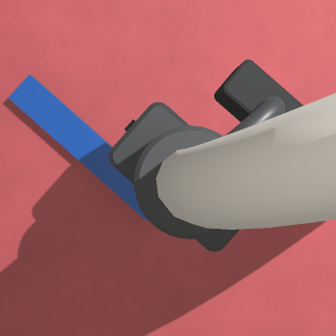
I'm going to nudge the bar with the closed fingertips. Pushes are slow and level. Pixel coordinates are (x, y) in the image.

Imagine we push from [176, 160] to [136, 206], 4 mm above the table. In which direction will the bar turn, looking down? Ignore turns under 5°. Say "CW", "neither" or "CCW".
CW
